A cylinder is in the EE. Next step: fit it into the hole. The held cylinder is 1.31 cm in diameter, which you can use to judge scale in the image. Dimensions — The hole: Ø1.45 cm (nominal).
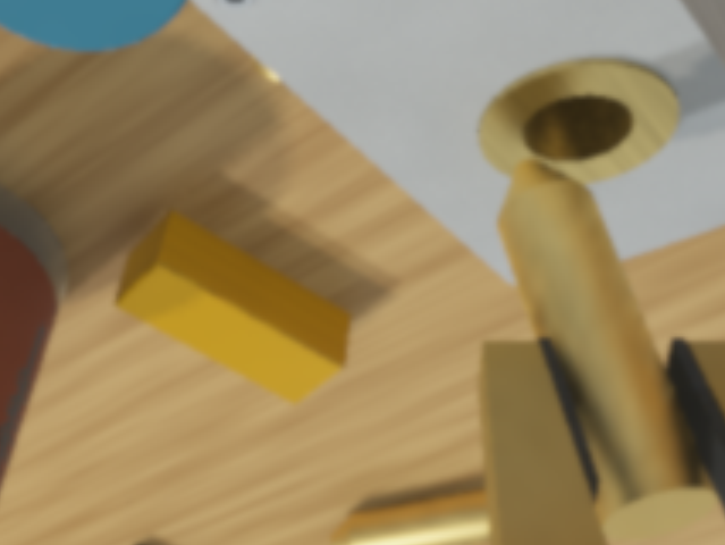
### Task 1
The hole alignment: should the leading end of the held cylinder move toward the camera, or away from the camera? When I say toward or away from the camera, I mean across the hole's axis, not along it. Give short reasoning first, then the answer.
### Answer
Leading end at x=527, y=166, hole at x=577, y=129
Gap along the axis ≈ 2.7 mm
Pushed straight in, it lands at x=525, y=150
Its miss has a component of 11.6 px away from the camera
Scale that way ≈ 4.47 px/mm
Offset = 11.6 / 4.47 = 2.6 mm
Answer: Toward

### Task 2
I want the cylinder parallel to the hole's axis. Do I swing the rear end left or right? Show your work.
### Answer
Leading end at x=527, y=166
50 mm back along its center line: x=656, y=508
If it were straight, that would be at x=578, y=521
The difference has a component of 79.4 px right
At about 9.14 px/mm, that's 79.4 / 9.14 = 8.7 mm
Its rear end leans asin(8.7 / 50) = 10° that way, so its leading end points left
Answer: Left

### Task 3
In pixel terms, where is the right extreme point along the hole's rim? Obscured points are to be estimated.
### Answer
x=634, y=119

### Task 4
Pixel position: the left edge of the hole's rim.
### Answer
x=522, y=139

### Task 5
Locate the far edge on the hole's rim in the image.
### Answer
x=581, y=161

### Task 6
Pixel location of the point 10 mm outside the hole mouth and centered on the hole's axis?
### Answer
x=588, y=191

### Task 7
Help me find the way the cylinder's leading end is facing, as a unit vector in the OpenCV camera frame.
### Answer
[-0.17, -0.81, 0.57]
